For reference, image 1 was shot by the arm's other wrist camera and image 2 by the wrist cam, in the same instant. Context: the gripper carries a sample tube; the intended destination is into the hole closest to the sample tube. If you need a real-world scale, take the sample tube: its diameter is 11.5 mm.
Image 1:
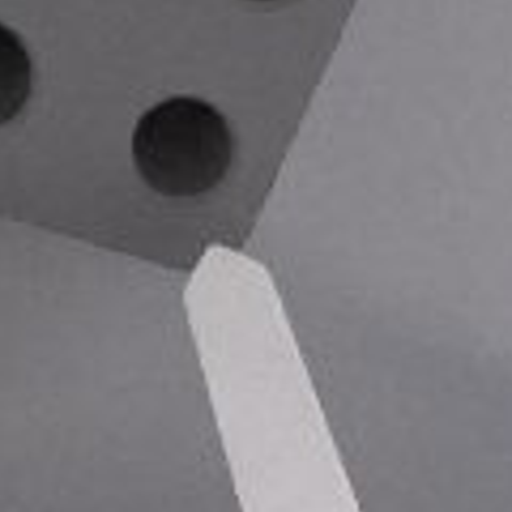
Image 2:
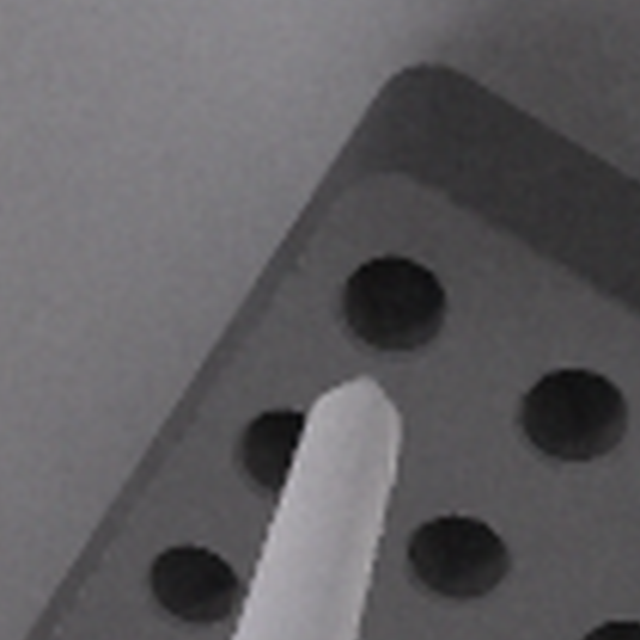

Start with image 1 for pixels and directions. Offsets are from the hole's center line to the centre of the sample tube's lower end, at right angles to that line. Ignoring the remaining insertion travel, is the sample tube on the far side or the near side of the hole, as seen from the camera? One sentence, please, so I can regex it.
It is on the far side.

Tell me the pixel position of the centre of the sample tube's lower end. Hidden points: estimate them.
[215, 254]

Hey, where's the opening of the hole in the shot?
[183, 152]

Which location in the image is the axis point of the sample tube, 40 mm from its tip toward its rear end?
[276, 440]

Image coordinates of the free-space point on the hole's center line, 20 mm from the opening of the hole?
[205, 218]

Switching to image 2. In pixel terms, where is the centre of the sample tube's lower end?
[366, 387]

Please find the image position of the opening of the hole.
[392, 308]

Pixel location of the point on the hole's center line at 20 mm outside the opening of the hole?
[374, 375]

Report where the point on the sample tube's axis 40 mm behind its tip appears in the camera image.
[314, 569]

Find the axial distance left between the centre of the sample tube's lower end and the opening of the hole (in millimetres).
26.5 mm

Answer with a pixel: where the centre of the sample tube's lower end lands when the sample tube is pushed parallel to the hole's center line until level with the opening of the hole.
[392, 297]

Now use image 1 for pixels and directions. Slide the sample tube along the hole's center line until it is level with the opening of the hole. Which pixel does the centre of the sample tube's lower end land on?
[186, 163]

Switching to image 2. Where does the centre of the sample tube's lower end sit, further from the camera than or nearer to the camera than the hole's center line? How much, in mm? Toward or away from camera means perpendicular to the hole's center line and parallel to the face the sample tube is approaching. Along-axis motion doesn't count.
Nearer, 1.7 mm

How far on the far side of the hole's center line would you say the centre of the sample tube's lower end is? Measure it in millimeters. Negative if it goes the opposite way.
-1.7
